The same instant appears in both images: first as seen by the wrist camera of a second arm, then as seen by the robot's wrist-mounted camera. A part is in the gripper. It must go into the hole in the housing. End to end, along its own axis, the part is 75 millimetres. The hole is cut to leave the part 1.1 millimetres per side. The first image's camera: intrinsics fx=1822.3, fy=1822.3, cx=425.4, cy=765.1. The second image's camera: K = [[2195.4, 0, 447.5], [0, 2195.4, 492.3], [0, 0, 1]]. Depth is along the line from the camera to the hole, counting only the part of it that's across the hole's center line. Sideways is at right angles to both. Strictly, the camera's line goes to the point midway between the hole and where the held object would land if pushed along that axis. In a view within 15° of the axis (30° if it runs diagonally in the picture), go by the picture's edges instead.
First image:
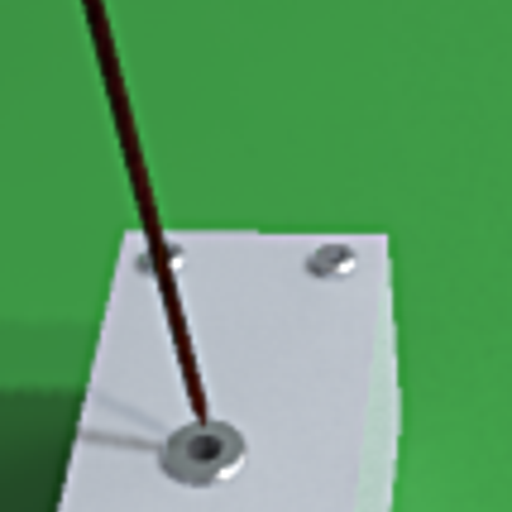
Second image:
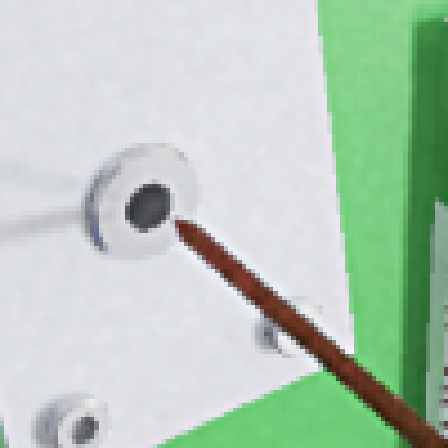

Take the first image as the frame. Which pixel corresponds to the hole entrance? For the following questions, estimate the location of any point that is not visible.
(204, 448)

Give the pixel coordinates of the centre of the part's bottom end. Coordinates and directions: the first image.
(204, 427)

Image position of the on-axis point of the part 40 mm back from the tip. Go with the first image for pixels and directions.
(111, 74)

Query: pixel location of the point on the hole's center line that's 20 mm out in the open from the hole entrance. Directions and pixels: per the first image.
(174, 301)

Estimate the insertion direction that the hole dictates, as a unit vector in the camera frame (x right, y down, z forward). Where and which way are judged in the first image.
[0.04, 0.56, 0.83]

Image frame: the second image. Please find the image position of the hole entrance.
(149, 207)

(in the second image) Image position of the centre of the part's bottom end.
(173, 218)

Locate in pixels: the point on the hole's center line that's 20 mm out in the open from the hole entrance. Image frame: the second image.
(296, 328)

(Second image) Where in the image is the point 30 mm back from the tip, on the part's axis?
(377, 397)

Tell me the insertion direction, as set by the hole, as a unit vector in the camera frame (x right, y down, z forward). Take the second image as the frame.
[-0.58, -0.49, 0.65]

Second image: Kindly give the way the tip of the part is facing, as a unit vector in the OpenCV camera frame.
[-0.52, -0.46, 0.72]

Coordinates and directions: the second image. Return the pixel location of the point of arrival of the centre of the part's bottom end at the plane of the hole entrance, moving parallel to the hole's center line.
(153, 202)

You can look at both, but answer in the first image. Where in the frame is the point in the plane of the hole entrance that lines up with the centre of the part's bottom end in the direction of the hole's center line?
(208, 446)

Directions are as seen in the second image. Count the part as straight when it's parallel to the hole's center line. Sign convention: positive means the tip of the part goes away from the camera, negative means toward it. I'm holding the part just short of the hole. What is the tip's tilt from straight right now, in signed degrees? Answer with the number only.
6

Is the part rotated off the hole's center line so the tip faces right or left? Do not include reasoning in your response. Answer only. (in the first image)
Right

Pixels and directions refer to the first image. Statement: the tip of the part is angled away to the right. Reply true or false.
true
